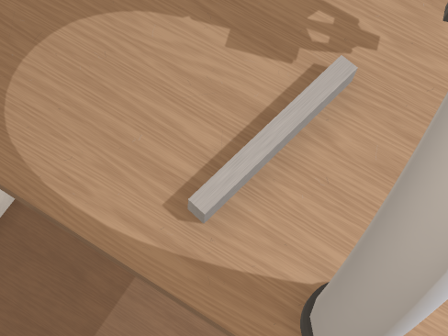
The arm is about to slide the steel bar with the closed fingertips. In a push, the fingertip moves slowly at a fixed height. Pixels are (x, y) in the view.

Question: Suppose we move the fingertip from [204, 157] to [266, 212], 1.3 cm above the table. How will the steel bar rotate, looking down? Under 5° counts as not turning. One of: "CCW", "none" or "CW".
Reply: CCW
